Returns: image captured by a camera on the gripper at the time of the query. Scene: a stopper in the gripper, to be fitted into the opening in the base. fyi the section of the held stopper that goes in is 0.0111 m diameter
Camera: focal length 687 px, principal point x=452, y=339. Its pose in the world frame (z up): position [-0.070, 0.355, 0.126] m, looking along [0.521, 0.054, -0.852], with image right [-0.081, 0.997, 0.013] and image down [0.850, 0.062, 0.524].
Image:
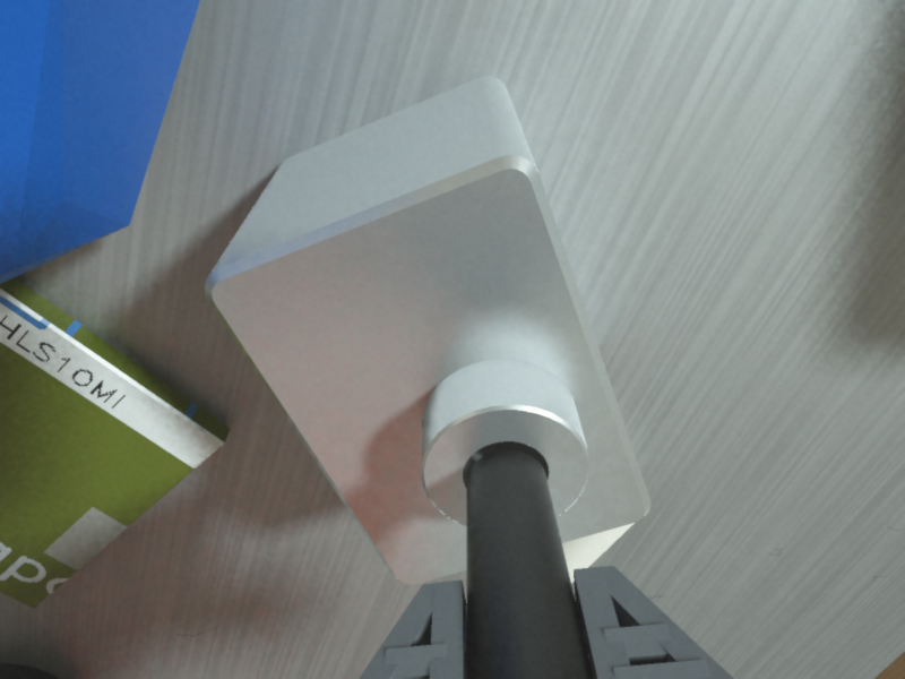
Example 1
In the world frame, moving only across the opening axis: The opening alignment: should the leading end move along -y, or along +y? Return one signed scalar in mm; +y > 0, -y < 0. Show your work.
Move right ≈ 0.0 mm, along [-0.21, 0.98, 0.00]
Move to the far side ≈ -0.8 mm, along [0.98, 0.21, 0.00]
y: 0.0 × 0.98 + -0.8 × 0.21 = -0.2 mm
Answer: -0.2
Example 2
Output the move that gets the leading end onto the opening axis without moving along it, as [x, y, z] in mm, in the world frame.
[-0.8, -0.1, 0.0]
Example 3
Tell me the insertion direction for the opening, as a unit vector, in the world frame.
[0.00, 0.00, -1.00]
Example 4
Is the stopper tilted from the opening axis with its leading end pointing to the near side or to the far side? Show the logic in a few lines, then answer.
If it were straight, the stopper would be seen about 44° from end-on
It's seen about 38° from end-on
Its tail end leans 44 - 38 = 6° to the near side, so its leading end points to the far side
Answer: Far side
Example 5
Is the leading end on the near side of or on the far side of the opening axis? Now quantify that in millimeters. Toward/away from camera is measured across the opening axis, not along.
Far side, 0.8 mm
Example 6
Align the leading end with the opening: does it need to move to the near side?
Yes
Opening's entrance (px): x=505, y=474
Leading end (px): x=506, y=482
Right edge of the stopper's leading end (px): x=546, y=478
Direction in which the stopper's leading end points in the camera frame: [0.00, -0.43, 0.90]
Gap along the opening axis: 0.7 mm
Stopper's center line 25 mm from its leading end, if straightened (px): x=526, y=658
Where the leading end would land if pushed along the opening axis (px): x=506, y=479
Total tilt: 6 deg
